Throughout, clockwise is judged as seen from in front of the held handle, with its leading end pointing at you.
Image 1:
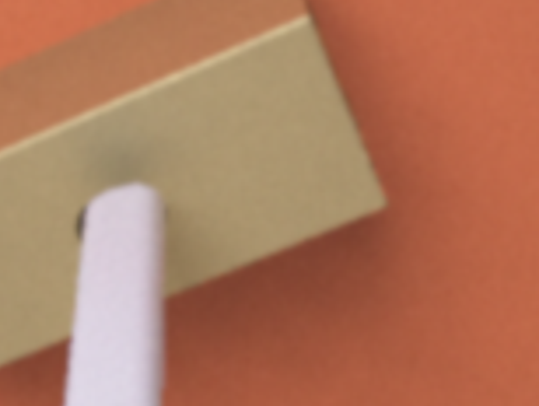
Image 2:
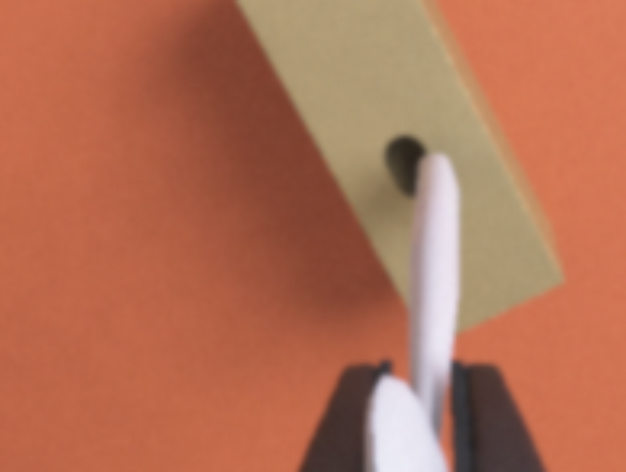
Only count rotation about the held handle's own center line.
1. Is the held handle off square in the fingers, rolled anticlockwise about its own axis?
No
